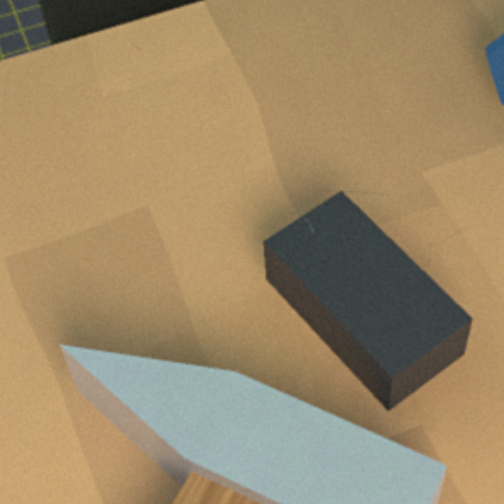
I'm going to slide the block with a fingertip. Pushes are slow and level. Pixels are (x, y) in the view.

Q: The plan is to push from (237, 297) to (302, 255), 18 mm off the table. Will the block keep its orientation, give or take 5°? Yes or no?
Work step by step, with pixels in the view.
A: In the view, it goes mostly right.
The center of mass is at (364, 298). Projected to the push's height, it's at (365, 286).
The push's line passes above the center of mass.
Pushing right, above the center of mass, turns it clockwise.
Answer: No
